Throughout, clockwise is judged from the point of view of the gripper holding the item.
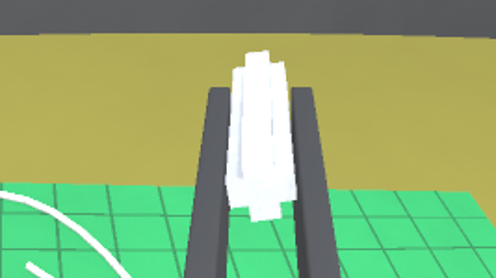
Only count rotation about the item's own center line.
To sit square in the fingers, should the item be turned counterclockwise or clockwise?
clockwise
